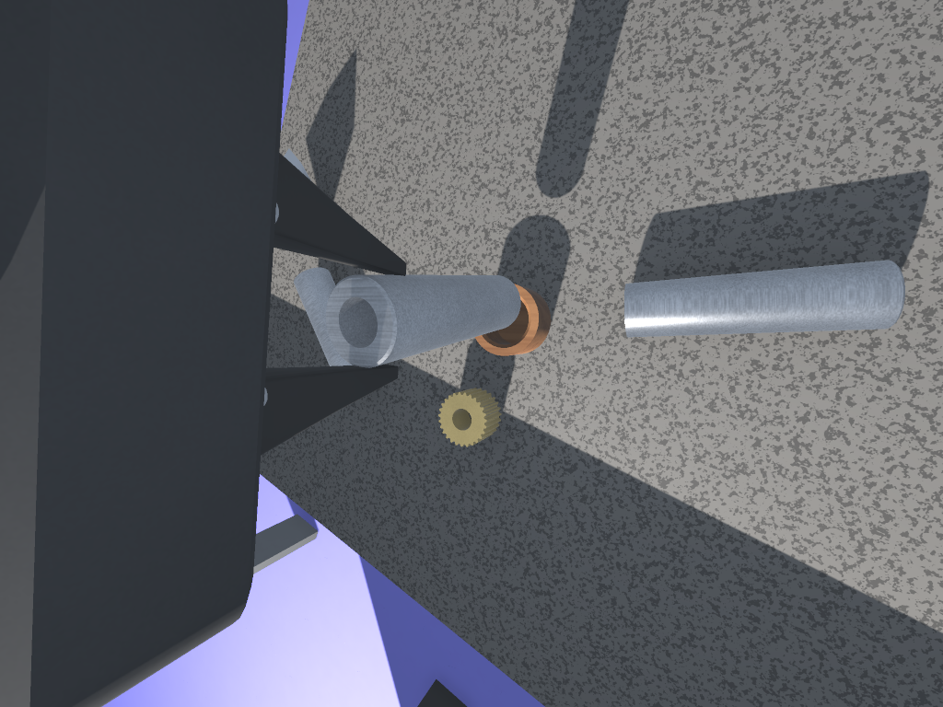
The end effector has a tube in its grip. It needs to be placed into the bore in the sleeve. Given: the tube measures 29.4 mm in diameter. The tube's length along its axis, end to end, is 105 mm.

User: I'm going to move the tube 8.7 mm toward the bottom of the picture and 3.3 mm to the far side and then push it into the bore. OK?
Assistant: No. Tilt the tube's tail end 8 degrees toward the top of the picture, pivoting on its tip. Then make that move, and slide it straight in.
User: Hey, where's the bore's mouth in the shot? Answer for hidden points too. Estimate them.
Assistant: (503, 319)
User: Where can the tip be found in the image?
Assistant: (495, 302)
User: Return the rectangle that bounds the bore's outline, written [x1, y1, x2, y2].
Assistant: [480, 294, 527, 344]
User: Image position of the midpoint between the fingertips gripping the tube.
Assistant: (394, 320)
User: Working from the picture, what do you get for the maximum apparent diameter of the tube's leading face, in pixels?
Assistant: 54 px
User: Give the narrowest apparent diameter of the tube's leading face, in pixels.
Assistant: 49 px
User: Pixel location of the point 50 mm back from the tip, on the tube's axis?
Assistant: (448, 309)
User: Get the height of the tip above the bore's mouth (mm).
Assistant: 23.2 mm
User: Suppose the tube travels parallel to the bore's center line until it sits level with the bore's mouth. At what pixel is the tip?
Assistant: (510, 305)
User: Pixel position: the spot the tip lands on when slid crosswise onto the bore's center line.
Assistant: (487, 317)
